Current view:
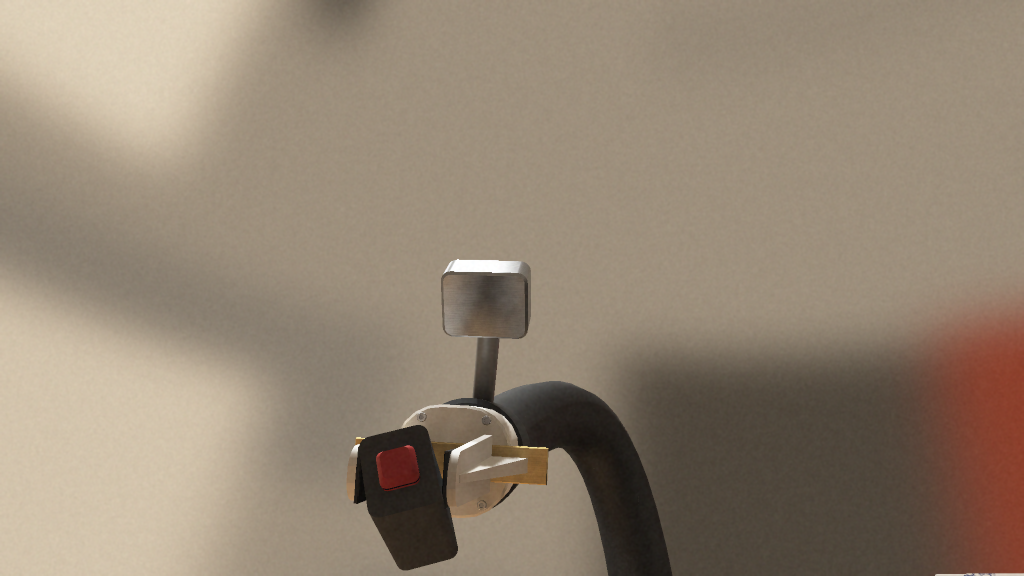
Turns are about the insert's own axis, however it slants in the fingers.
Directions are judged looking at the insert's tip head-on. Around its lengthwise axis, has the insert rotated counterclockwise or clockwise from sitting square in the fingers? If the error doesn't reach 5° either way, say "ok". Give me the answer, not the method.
Counterclockwise

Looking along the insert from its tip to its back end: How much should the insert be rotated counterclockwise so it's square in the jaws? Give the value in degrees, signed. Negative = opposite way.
-19

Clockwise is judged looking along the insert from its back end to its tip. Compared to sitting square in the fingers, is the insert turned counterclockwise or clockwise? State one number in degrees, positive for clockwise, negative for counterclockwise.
19
